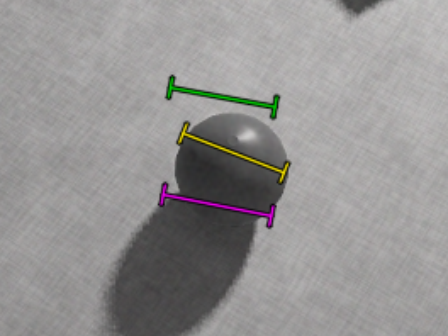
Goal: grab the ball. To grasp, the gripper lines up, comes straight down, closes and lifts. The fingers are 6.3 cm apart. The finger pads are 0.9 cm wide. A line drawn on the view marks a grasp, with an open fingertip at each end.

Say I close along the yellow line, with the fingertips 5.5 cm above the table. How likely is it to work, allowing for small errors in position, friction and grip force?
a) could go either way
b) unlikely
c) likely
b
